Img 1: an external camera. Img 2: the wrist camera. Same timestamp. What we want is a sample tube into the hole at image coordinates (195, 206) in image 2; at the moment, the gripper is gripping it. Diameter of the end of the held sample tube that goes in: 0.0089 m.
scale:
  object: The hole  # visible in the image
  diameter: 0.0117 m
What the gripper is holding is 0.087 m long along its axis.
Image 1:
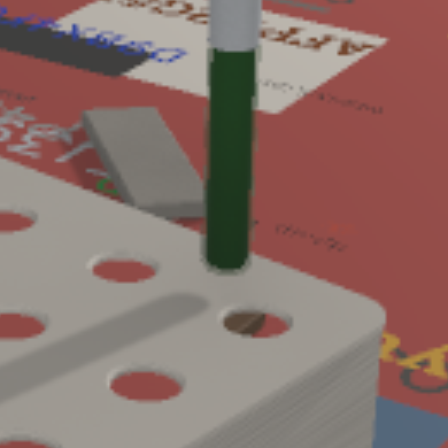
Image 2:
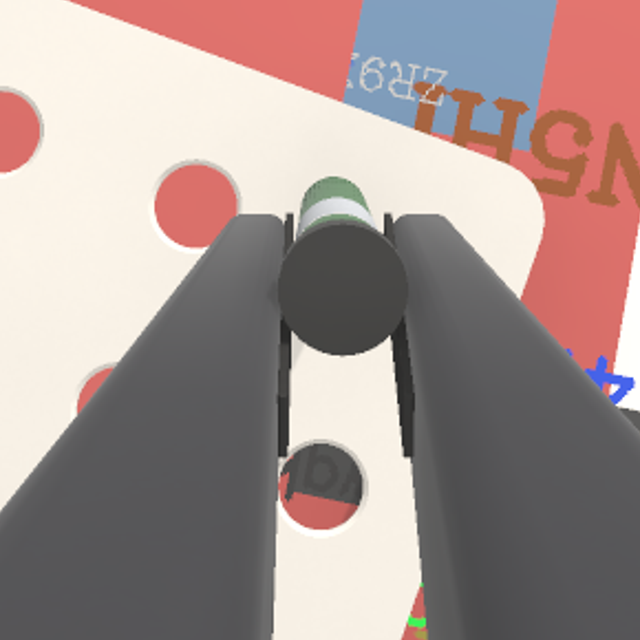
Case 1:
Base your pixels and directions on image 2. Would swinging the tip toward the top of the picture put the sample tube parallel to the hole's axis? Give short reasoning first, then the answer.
Tip at (333,208)
50 mm back along its center line: (337,244)
If it were straight, that would be at (339,208)
The difference has a component of 36.4 px toward the bottom of the picture
At about 9.57 px/mm, that's 36.4 / 9.57 = 3.8 mm
Its tail end leans asin(3.8 / 50) = 4° that way, so its tip points toward the top of the picture
So: No

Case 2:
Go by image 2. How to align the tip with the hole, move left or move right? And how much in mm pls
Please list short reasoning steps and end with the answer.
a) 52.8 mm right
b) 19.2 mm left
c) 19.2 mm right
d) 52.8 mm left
Tip at (333,208), hole at (195,206)
Gap along the axis ≈ 4.3 mm
Pushed straight in, it lands at (333,209)
Its miss has a component of 137.9 px right
Scale that way ≈ 7.17 px/mm
Offset = 137.9 / 7.17 = 19.2 mm
So: b

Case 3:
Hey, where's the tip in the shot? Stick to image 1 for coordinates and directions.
(226,264)

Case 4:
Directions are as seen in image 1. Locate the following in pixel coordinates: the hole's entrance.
(124,266)

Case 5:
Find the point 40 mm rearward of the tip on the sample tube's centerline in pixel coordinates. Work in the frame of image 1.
(233,58)

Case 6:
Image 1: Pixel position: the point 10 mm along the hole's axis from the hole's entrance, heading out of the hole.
(126,215)

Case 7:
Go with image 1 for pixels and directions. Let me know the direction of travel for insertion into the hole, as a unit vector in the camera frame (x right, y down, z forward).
[-0.05, 0.96, 0.27]

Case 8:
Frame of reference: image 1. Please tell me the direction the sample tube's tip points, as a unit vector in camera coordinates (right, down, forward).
[-0.03, 0.94, 0.34]

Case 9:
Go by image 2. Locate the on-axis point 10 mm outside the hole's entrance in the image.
(189,206)

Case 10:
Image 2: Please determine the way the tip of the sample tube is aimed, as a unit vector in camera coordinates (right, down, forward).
[0.00, 0.05, 1.00]

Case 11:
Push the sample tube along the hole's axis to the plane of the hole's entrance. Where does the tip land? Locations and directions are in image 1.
(225,286)

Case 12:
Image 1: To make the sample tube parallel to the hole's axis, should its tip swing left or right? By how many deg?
Left, 1°
